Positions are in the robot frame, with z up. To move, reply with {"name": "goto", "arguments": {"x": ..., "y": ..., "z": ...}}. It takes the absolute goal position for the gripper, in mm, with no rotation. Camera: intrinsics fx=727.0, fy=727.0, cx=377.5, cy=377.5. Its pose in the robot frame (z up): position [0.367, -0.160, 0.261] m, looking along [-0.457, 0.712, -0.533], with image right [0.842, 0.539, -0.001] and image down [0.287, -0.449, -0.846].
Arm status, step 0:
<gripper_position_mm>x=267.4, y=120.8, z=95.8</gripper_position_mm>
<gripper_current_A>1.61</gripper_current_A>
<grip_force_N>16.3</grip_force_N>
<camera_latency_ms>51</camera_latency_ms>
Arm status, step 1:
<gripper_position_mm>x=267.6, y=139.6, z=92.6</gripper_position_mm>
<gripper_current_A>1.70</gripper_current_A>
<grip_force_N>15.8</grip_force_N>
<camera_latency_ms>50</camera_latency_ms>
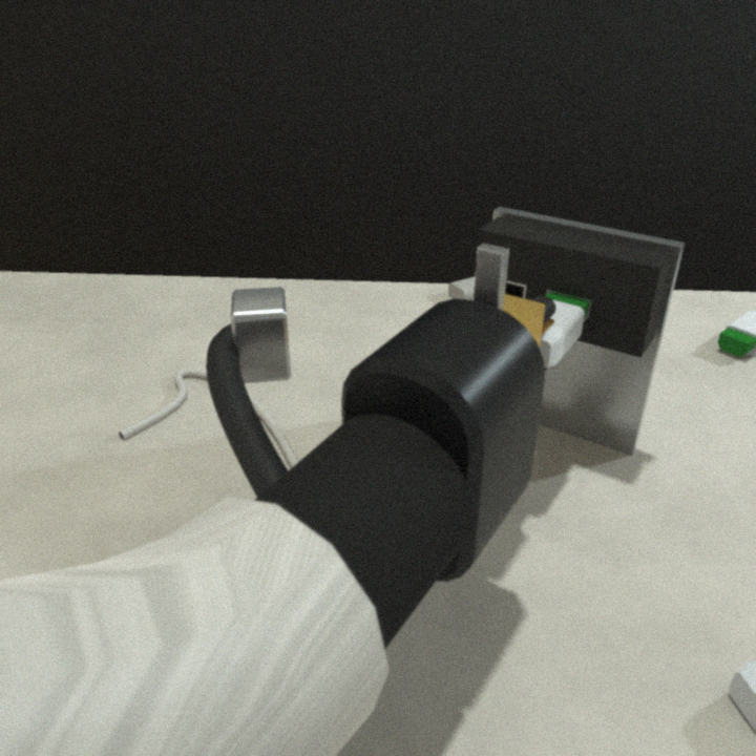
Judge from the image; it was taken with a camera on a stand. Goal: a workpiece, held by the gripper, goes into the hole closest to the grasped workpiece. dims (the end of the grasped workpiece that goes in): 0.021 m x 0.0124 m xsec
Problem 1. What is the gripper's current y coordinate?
139.6 mm
